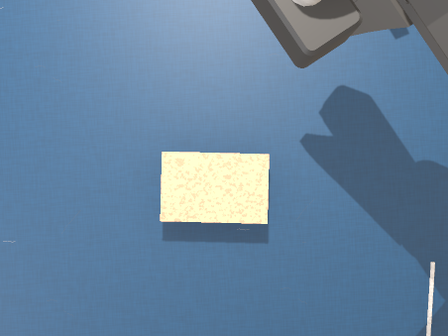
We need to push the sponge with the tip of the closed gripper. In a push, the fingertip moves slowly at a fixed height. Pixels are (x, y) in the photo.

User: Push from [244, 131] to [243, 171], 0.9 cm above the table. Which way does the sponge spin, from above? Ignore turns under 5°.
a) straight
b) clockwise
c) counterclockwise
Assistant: b
